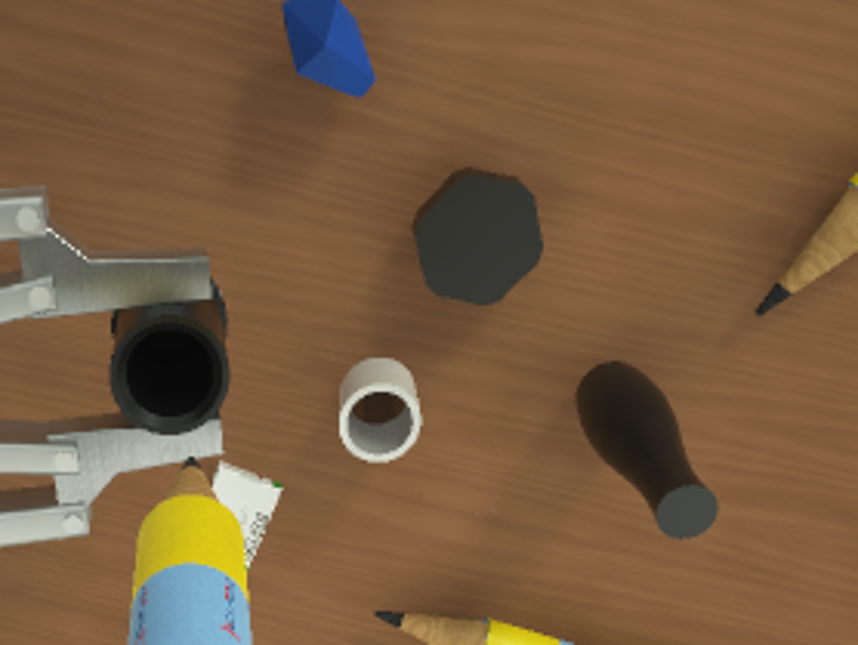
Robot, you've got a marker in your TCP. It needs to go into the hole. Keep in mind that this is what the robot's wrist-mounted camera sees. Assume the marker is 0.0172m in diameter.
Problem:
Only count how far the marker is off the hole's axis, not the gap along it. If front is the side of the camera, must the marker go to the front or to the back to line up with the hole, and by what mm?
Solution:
To the front, 7.8 mm.
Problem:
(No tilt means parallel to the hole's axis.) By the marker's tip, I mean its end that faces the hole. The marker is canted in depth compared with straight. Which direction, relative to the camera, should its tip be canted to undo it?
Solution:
Away from the camera
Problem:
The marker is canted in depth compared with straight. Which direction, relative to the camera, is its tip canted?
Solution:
Toward the camera
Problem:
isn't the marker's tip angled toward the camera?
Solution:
yes
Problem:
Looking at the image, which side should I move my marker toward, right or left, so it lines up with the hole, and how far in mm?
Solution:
Left, 3.8 mm
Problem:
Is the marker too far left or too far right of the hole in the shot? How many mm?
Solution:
Right, 3.8 mm
